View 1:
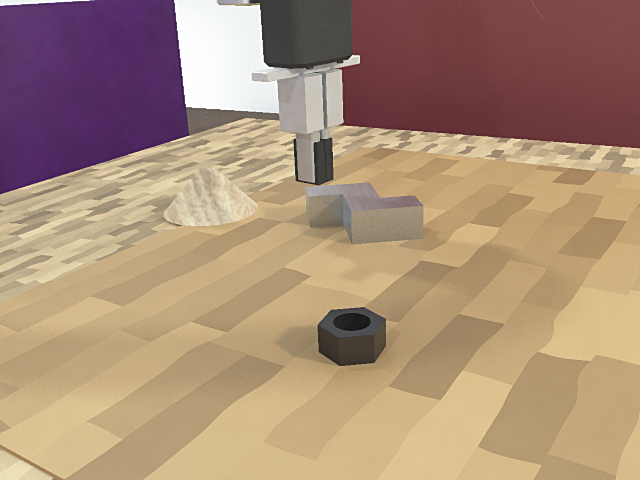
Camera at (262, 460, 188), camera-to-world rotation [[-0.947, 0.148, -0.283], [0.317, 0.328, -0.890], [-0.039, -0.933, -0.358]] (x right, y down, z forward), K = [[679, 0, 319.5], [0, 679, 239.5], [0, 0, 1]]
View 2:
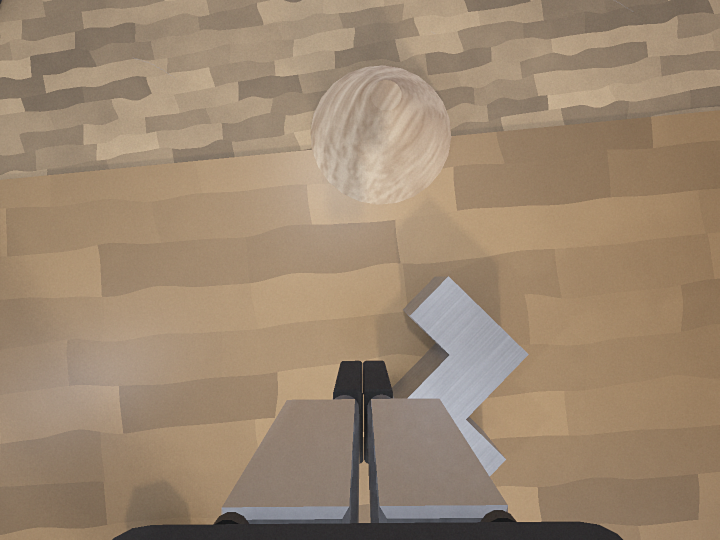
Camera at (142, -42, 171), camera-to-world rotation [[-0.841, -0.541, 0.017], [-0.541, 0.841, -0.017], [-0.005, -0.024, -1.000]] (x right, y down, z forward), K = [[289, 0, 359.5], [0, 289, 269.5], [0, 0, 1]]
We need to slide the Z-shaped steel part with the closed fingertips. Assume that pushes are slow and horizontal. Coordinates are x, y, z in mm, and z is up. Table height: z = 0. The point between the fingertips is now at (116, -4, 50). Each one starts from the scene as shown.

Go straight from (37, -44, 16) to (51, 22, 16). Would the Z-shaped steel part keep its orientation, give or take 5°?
No.

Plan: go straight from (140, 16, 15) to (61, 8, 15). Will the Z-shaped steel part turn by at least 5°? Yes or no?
Yes

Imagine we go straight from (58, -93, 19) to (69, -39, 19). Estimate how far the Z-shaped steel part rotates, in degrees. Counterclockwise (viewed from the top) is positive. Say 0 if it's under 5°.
0
